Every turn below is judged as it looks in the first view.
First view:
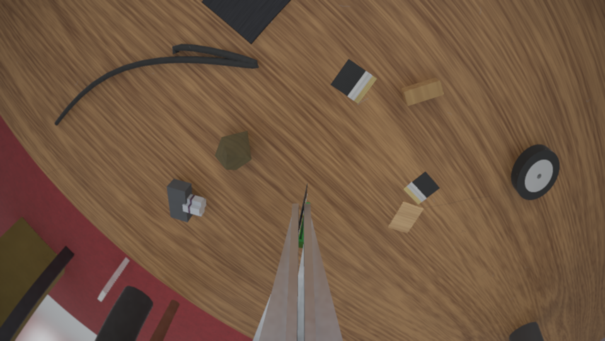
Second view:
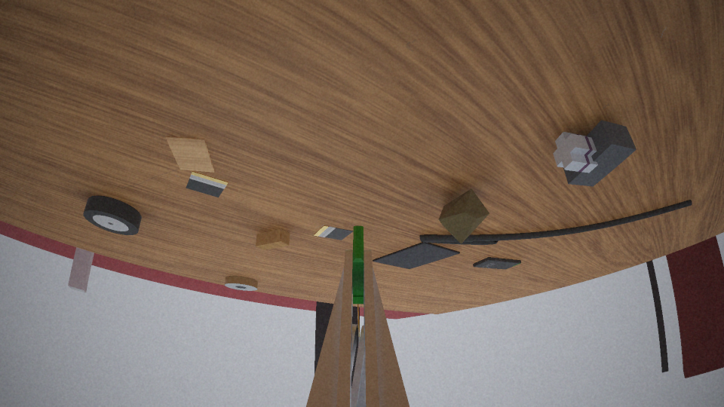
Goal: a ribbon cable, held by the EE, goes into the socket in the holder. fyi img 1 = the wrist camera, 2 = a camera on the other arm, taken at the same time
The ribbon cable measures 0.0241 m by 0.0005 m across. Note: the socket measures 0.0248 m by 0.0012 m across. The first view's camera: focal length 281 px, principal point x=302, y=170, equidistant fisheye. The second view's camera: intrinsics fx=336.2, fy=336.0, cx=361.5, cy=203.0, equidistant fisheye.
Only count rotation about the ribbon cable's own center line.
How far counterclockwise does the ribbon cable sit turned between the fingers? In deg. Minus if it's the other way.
-11
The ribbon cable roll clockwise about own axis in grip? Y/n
Yes
